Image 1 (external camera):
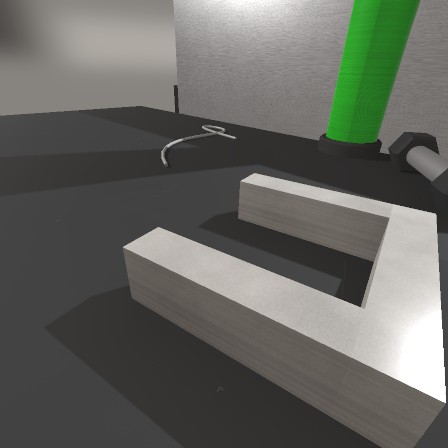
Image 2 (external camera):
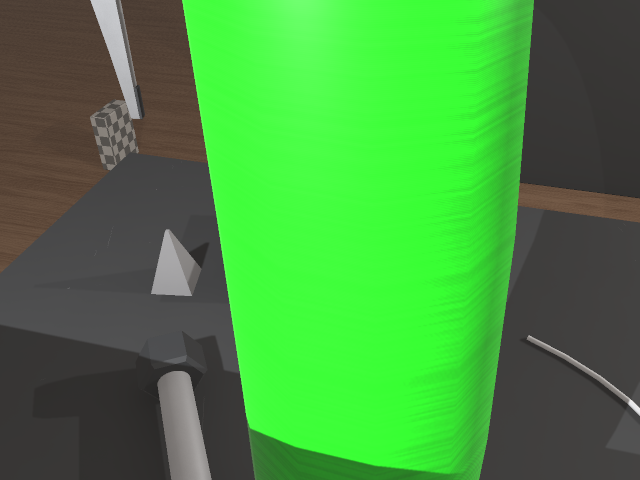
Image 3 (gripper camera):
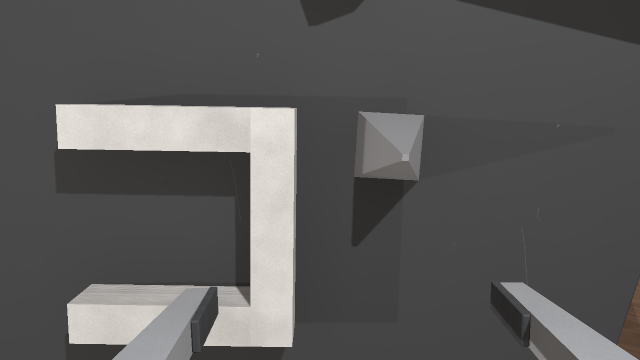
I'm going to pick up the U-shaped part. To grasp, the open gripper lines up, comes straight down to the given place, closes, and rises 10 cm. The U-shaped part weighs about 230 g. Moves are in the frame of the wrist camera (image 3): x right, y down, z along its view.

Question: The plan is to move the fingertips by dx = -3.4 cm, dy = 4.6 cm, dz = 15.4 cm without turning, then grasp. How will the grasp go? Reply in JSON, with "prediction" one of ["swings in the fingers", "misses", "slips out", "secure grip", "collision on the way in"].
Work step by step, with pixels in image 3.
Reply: Open fingertips: (210, 318) and (352, 315)
Their height above the table: 1.0 cm
Way in: a finger hits the U-shaped part at (200, 341).
Answer: {"prediction": "collision on the way in"}

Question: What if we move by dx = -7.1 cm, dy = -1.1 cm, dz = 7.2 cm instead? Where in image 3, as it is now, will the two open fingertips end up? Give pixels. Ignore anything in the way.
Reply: (92, 238) and (282, 234)

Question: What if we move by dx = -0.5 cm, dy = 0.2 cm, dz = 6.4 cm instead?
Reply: (235, 272) and (432, 268)

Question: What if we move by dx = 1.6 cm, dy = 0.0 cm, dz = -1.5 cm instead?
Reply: (264, 311) and (563, 306)
